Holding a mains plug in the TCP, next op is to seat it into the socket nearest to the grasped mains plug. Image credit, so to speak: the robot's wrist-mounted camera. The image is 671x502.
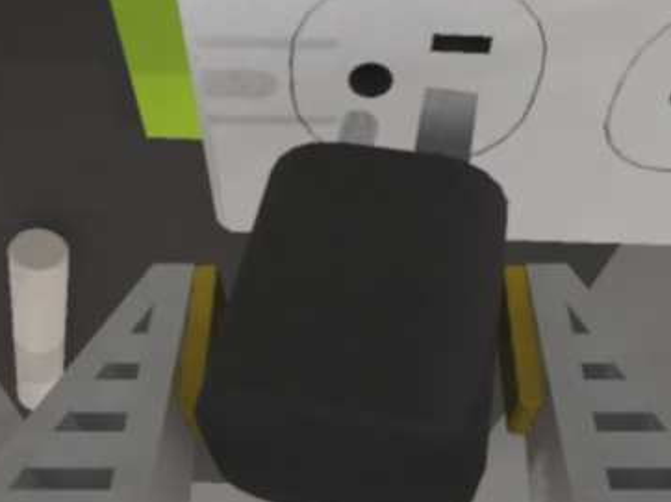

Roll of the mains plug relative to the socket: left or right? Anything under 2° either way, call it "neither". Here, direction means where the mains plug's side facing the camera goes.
Left

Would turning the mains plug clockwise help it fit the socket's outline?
Yes.

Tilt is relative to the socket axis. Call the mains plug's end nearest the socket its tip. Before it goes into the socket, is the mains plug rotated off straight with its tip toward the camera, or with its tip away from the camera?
It's rotated with its tip away from the camera.

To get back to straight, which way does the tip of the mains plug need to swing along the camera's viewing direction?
Toward the camera

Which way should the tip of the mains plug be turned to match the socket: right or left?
Left

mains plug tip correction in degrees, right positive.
-10

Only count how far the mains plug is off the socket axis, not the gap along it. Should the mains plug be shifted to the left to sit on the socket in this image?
No

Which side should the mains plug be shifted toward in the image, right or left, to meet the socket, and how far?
Right, 1 mm

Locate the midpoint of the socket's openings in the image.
[415, 82]

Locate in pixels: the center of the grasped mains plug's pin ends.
[406, 127]

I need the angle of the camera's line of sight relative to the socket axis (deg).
41°

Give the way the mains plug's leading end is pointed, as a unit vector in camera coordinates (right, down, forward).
[0.17, -0.83, 0.53]

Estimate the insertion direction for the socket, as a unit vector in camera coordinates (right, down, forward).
[0.00, -0.85, 0.53]

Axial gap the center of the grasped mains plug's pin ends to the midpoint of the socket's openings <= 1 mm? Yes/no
No

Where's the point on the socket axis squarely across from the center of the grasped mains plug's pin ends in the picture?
[417, 123]

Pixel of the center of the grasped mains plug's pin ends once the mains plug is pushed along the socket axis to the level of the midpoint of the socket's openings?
[404, 85]
